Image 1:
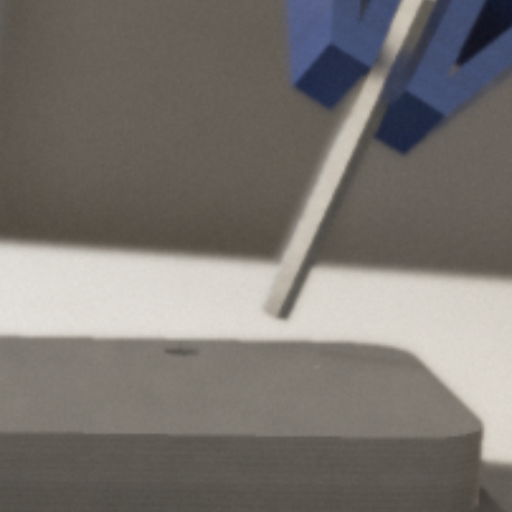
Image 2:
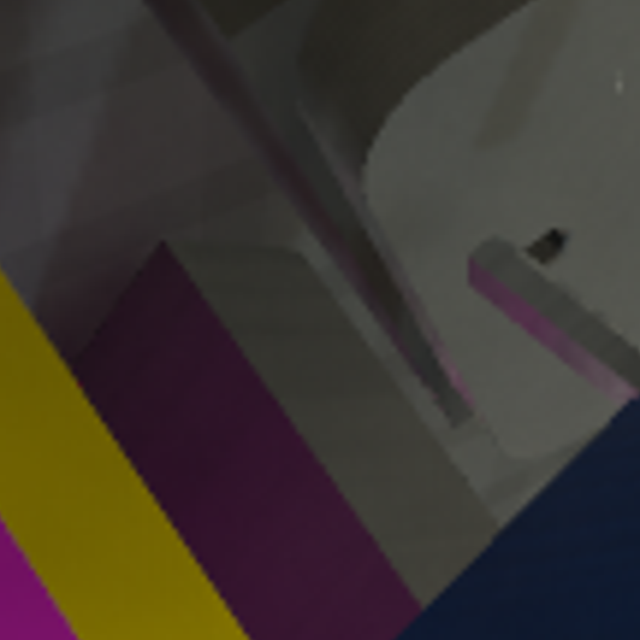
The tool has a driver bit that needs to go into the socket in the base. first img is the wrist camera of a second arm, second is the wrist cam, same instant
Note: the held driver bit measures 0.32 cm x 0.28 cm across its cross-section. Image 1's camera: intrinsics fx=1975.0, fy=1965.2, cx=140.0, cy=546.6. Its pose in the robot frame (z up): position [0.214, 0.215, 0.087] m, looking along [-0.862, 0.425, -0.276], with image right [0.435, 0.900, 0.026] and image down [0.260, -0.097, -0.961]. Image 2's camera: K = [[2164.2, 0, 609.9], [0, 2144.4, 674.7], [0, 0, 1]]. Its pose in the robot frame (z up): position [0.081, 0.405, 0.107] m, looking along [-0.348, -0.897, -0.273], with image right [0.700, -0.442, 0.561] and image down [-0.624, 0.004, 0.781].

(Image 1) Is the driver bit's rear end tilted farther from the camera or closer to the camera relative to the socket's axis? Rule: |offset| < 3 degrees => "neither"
closer
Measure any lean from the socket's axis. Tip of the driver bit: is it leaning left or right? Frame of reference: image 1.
Left.
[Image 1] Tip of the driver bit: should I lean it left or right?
Right.
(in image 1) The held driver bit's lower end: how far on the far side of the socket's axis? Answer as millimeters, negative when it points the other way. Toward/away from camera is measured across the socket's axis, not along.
4.5
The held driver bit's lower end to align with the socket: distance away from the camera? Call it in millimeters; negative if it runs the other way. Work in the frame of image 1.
-4.5
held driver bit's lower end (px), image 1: (274, 314)
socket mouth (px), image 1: (182, 351)
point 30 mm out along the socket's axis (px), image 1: (193, 20)
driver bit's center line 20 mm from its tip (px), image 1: (362, 120)
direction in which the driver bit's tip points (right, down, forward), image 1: [-0.38, 0.85, 0.37]
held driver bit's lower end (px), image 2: (488, 261)
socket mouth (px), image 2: (543, 253)
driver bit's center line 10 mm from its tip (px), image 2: (603, 352)
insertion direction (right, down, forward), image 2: [-0.56, -0.78, 0.27]
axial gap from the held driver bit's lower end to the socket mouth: 3.0 mm
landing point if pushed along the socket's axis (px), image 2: (456, 219)
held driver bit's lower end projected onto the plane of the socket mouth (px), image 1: (272, 345)
